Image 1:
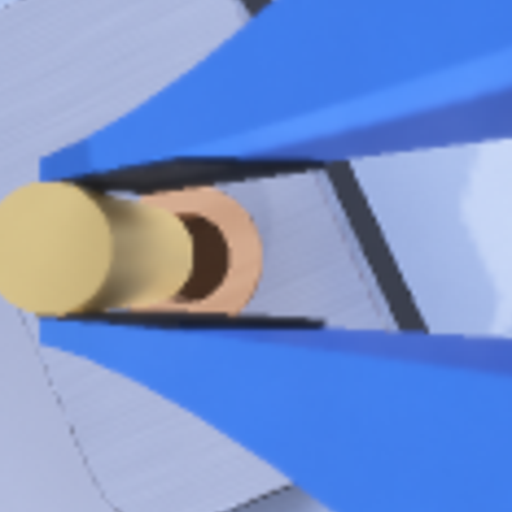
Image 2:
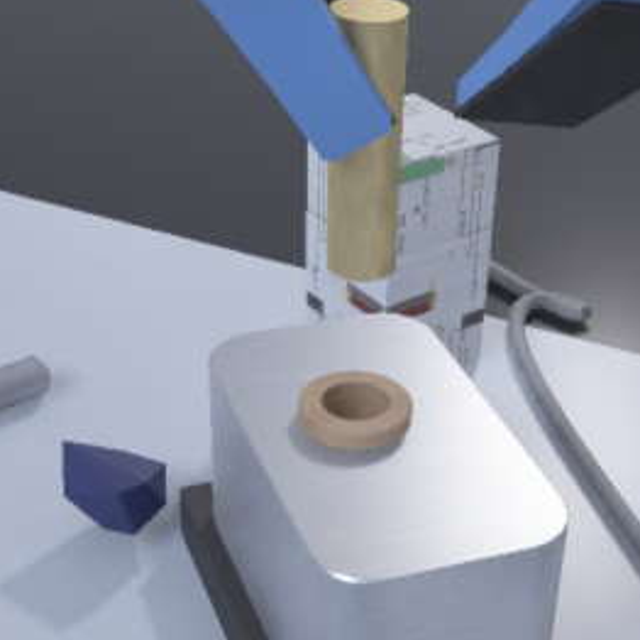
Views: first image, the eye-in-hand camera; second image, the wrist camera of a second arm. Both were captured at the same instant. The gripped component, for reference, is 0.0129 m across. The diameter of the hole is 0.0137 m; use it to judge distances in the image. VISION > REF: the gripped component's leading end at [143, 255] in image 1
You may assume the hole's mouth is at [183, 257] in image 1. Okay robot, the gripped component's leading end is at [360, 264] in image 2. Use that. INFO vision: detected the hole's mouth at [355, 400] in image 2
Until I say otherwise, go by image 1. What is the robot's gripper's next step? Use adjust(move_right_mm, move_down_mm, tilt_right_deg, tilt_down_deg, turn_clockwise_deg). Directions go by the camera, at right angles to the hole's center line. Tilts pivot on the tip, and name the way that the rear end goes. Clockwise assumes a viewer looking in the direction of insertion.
adjust(0.1, -0.1, 0, 0, 0)
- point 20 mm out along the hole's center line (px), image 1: [158, 255]
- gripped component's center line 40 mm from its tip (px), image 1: [65, 249]
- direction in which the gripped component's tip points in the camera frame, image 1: [0.27, 0.00, 0.96]
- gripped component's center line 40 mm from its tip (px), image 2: [368, 52]
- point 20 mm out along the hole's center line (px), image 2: [358, 311]
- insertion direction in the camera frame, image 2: [-0.06, 0.80, 0.59]
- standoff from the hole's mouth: 0.0299 m
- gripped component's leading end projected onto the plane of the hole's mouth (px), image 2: [356, 400]
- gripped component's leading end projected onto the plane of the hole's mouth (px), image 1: [182, 258]
